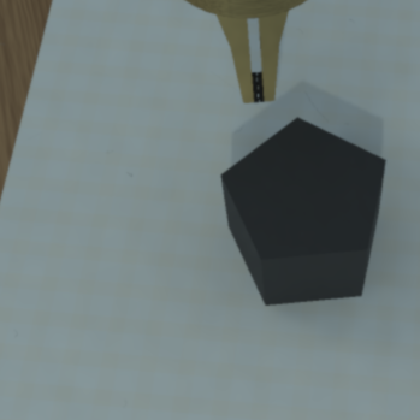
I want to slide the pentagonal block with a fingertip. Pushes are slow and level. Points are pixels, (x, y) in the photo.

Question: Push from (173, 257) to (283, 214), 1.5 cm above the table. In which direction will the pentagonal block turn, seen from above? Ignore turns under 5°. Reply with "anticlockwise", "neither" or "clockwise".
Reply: clockwise
